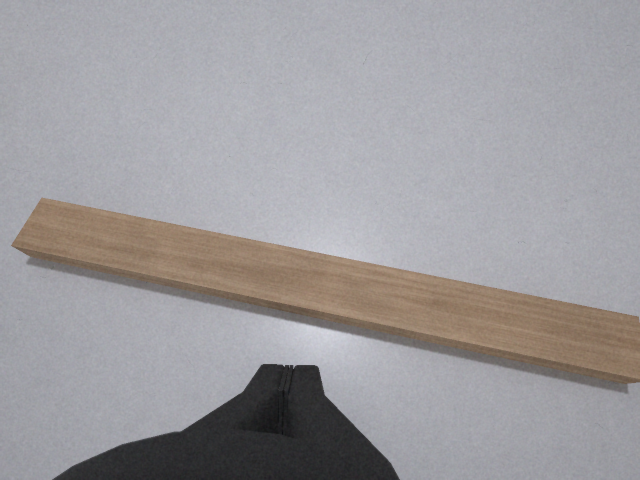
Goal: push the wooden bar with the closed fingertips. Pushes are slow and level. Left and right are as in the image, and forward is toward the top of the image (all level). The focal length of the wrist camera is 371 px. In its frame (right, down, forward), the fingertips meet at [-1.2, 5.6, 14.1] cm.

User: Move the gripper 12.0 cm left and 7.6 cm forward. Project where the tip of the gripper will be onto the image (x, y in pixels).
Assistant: [36, 212]

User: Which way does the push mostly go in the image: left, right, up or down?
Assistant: left

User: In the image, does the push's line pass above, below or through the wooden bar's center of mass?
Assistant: Below it

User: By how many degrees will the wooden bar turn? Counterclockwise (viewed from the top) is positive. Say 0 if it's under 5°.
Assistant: -9

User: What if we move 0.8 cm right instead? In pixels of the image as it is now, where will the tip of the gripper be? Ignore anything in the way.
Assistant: [310, 388]

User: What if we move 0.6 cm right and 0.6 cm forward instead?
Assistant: [304, 372]

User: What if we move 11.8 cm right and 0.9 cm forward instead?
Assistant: [589, 365]

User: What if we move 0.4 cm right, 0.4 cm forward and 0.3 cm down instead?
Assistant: [299, 377]
